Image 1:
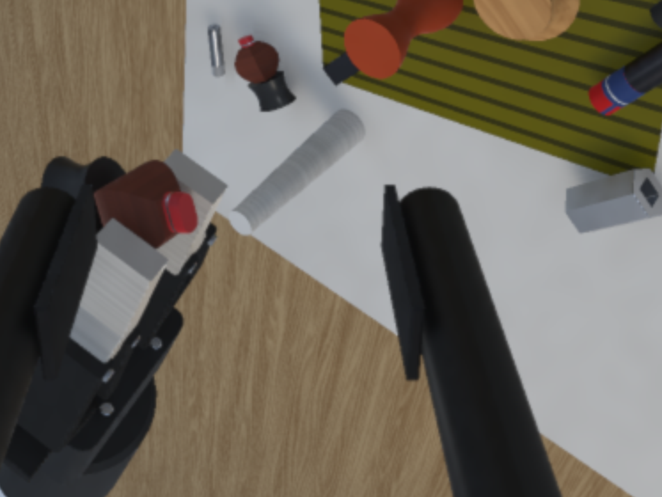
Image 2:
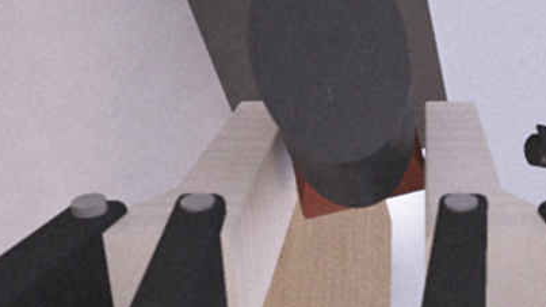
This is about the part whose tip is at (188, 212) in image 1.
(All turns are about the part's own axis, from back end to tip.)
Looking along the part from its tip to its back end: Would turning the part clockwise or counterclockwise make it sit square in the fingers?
Counterclockwise

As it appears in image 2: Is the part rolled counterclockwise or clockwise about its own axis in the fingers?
Counterclockwise
